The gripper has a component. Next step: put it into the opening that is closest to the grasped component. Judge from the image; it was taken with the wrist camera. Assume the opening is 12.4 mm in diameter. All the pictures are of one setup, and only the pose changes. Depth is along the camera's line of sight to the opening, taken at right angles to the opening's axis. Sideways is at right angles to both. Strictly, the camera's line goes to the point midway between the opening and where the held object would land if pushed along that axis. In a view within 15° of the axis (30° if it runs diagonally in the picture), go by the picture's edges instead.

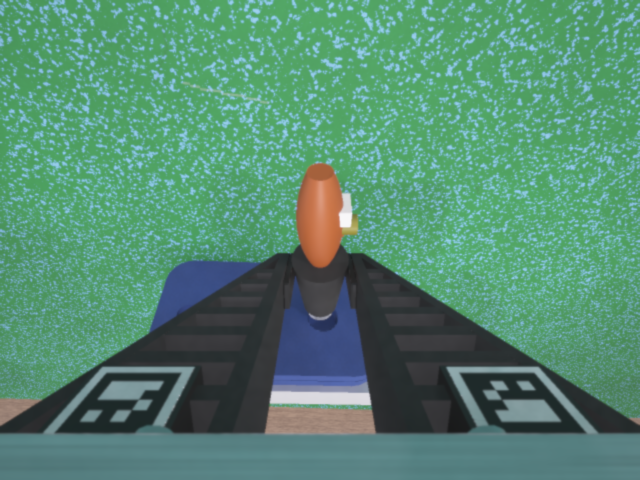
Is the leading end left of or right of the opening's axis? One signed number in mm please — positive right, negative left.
-1.5
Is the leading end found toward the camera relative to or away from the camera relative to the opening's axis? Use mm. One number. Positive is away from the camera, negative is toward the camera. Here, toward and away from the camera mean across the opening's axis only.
+1.7
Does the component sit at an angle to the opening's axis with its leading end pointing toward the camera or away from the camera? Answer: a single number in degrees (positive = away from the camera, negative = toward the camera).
+1
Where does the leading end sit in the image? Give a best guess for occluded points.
[320, 309]

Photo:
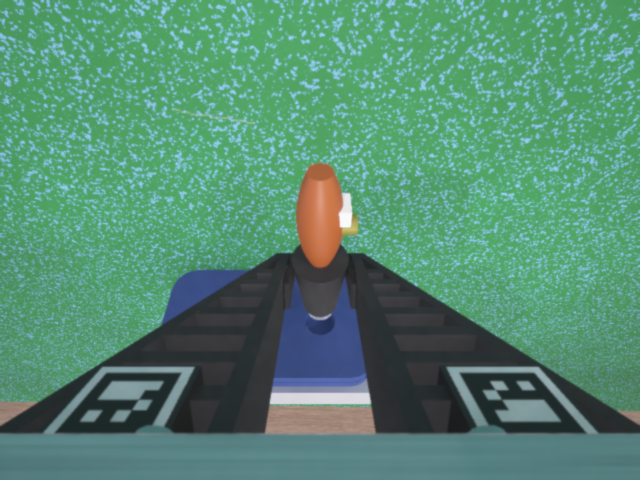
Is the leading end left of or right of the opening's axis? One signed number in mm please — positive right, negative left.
0.0
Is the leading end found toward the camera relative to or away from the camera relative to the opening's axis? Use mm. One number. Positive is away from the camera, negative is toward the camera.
0.0
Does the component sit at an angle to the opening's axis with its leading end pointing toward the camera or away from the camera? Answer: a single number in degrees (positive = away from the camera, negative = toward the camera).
0
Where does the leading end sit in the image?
[320, 309]

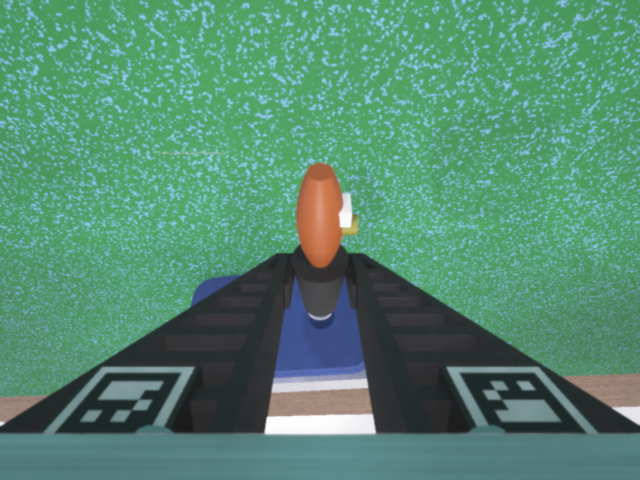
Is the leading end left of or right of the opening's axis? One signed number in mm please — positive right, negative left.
+0.6
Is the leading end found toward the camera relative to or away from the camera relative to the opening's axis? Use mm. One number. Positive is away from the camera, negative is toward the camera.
-7.8
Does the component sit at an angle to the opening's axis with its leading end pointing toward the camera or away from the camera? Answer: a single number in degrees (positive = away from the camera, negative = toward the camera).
0
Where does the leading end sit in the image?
[320, 309]

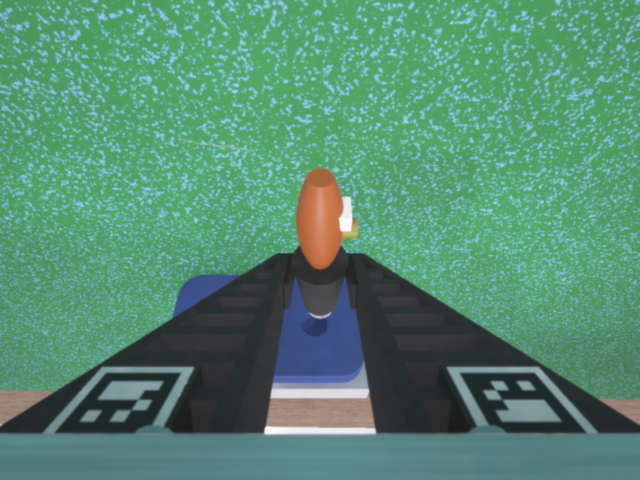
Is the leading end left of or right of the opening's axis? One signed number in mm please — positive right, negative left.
+2.5
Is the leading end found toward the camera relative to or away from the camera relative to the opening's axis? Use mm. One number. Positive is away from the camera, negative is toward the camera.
-4.2
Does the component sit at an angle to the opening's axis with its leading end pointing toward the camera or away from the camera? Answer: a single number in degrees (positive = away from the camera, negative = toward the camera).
0
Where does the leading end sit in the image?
[320, 307]
